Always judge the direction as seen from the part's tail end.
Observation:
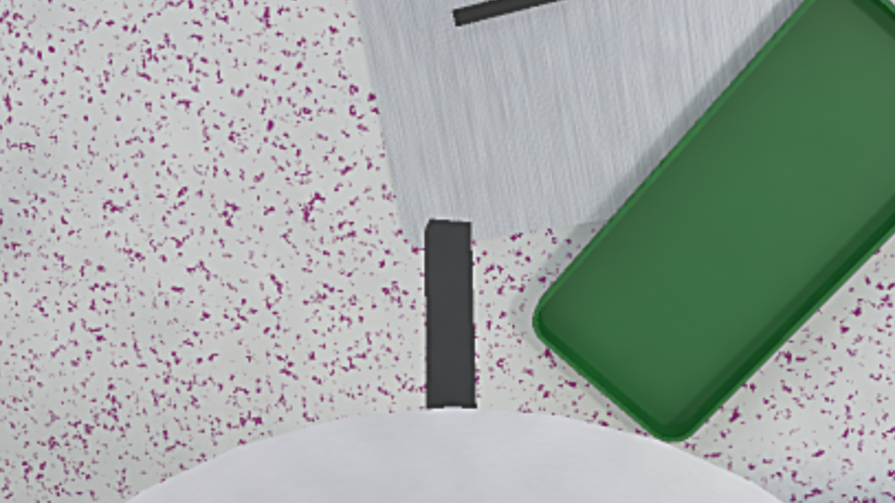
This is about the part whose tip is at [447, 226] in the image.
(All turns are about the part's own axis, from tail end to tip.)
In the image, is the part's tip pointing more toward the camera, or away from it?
away
